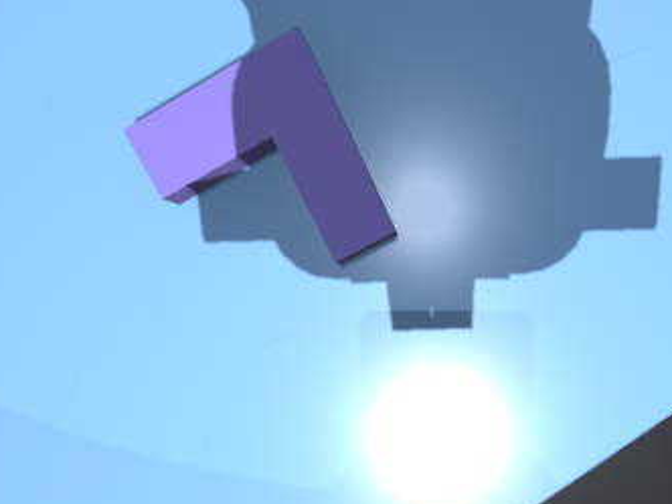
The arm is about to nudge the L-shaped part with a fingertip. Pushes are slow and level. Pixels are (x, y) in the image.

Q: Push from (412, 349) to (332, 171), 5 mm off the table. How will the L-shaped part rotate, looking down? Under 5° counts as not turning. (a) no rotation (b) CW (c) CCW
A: c
